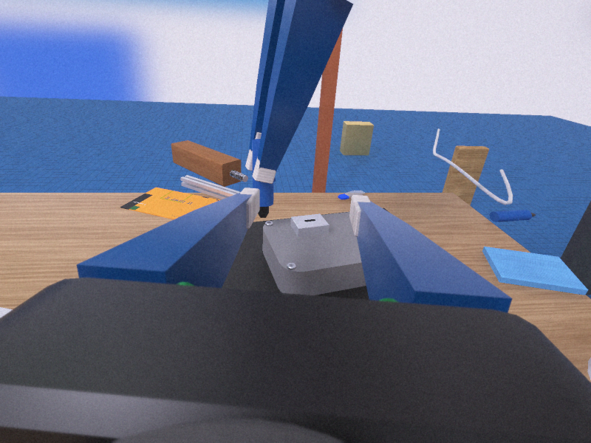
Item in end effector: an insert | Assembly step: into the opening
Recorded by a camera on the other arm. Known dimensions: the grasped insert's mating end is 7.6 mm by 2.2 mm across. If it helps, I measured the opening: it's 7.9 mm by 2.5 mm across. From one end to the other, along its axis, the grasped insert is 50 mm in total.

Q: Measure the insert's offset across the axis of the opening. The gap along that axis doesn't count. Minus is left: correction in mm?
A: 31.1 mm
